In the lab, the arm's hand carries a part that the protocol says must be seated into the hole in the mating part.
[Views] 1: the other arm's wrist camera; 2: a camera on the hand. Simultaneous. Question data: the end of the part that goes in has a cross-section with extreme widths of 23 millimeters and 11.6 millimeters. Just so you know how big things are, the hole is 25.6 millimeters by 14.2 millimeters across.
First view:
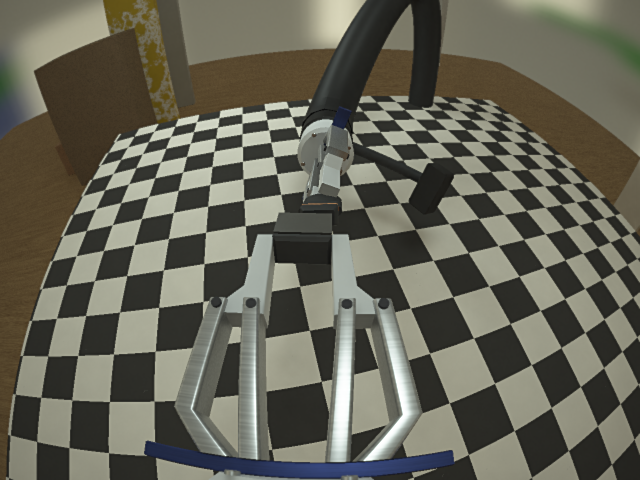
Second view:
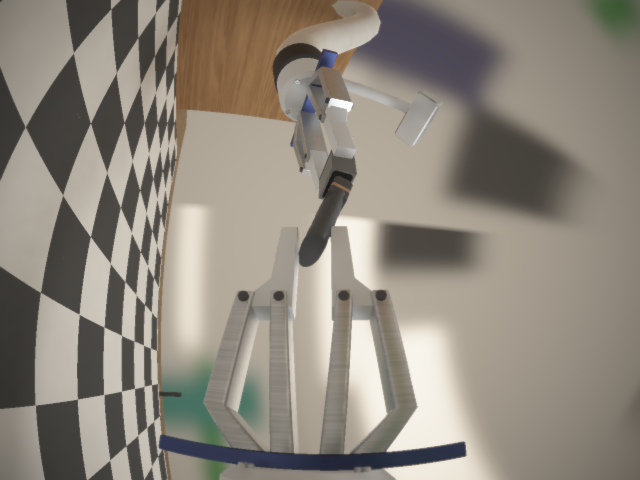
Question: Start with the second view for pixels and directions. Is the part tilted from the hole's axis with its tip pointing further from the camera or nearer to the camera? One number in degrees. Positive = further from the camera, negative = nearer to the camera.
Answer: 8
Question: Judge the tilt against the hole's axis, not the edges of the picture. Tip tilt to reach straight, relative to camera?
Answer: 8° toward the camera.
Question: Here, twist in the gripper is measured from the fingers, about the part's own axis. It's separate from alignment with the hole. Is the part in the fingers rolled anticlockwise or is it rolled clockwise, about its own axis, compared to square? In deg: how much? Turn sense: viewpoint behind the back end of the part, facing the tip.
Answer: Clockwise, 24°
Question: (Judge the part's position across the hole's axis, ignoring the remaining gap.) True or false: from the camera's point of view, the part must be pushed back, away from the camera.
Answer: True
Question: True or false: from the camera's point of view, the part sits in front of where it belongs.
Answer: True
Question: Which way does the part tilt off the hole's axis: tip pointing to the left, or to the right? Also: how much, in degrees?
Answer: Right, 15°
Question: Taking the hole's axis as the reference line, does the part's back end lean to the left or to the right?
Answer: Left
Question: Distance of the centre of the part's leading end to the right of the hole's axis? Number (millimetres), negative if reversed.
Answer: 1.1
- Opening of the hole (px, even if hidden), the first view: (305, 226)
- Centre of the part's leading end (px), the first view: (318, 218)
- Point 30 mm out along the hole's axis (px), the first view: (308, 200)
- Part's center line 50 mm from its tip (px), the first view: (322, 201)
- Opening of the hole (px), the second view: (337, 187)
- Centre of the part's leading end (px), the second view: (338, 190)
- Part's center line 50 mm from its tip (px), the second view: (315, 242)
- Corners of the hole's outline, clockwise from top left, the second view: (333, 169), (354, 175), (340, 202), (321, 198)
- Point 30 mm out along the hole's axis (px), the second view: (338, 219)
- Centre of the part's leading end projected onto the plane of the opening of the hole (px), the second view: (338, 178)
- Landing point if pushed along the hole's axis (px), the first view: (317, 228)
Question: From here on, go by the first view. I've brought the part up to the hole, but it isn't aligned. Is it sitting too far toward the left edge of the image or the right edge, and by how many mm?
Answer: The right edge, 6.8 mm
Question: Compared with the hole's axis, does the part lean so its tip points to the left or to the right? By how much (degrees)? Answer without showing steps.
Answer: Left, 3°
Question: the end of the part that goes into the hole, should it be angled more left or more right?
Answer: right
